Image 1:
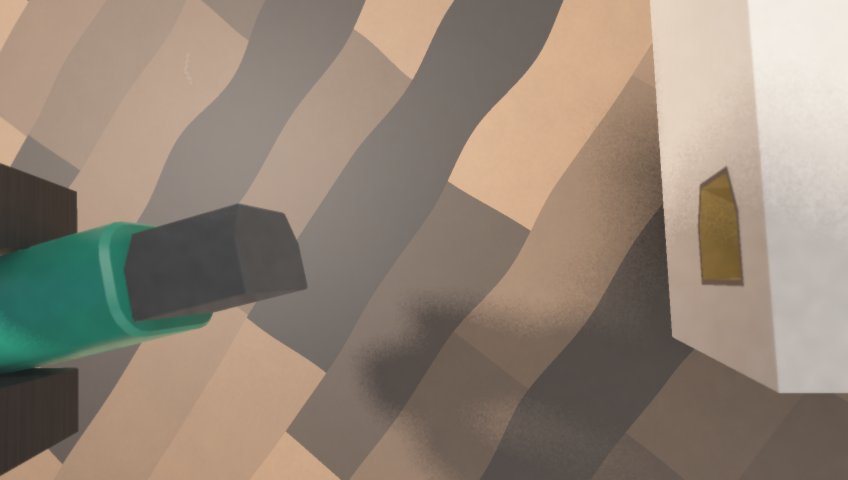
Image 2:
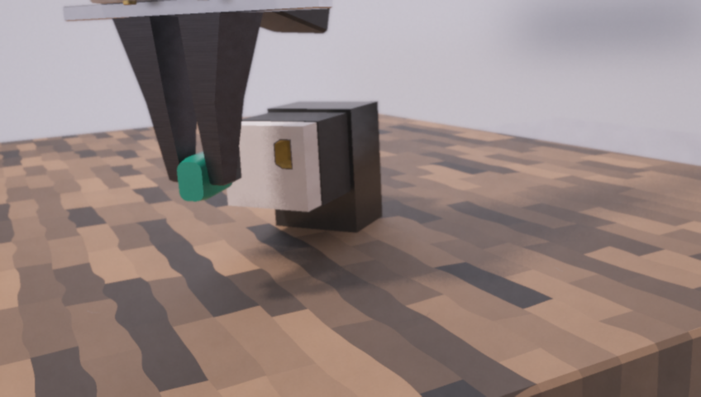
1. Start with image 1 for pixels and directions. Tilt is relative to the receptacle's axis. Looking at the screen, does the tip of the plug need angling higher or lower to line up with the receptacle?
Lower
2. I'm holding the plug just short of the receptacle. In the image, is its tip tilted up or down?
Up
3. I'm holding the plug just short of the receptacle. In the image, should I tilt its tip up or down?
Down
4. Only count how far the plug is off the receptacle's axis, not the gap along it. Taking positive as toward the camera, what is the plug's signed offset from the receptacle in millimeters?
+4.0 mm
